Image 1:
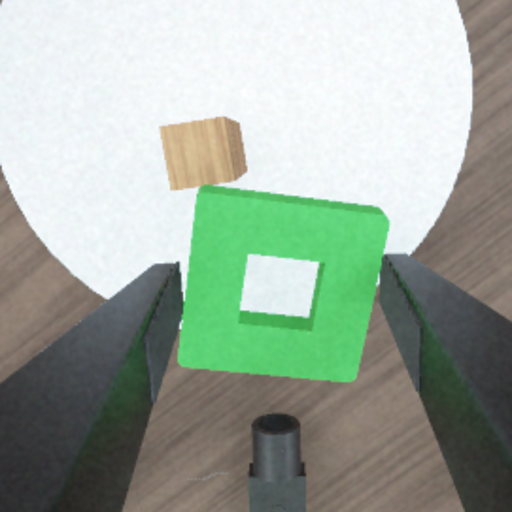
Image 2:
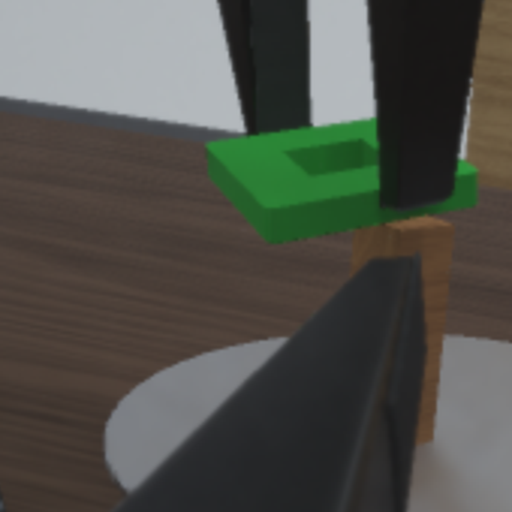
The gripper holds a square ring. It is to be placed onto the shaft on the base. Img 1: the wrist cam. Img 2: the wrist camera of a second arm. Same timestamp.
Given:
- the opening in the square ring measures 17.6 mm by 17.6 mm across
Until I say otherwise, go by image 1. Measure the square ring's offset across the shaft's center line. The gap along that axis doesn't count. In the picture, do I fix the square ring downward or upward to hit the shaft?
Fix it upward in the picture.

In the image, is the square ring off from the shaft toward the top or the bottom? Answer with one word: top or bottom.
bottom

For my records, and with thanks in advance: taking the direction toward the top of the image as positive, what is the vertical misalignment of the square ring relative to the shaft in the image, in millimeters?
-30 mm

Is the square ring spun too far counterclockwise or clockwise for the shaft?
Clockwise

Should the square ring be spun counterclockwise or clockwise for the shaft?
Counterclockwise

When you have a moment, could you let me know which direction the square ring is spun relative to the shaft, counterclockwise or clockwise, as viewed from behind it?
Clockwise

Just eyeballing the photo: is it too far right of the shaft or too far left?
It's too far right.

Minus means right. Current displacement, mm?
-21 mm

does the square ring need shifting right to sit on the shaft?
no

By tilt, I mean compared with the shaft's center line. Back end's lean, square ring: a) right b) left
a

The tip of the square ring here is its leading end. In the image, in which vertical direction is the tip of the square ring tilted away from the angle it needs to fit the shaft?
Up

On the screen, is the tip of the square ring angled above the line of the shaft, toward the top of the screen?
Yes

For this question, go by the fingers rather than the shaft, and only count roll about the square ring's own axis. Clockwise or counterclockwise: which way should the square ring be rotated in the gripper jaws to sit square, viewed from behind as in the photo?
Counterclockwise
